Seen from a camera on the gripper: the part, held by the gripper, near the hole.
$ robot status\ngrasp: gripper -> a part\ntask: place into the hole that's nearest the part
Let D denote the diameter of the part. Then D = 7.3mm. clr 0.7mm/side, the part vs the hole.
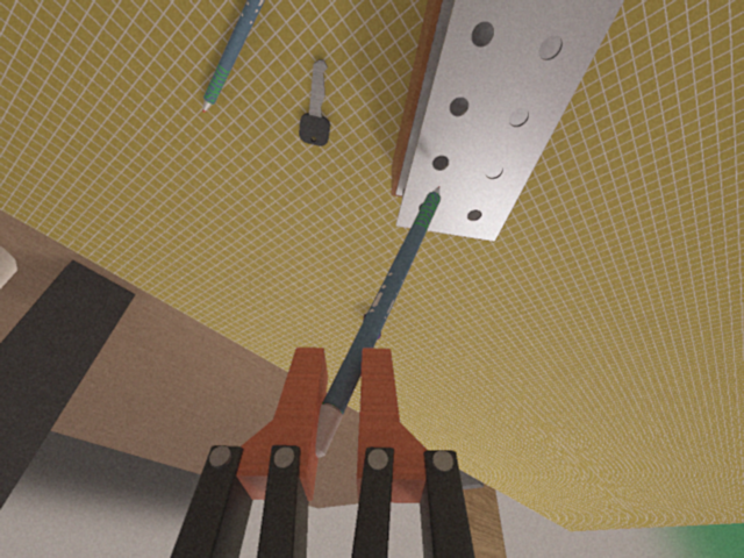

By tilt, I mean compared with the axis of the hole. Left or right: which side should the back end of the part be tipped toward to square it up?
Right
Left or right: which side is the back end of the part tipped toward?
Left
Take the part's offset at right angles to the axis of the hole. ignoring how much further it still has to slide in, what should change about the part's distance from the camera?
make it closer
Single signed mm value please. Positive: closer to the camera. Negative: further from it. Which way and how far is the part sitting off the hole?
-6
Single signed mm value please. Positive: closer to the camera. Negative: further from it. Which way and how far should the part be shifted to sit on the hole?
6
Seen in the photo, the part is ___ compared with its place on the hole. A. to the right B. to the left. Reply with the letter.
B
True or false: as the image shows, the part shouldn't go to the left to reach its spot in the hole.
True
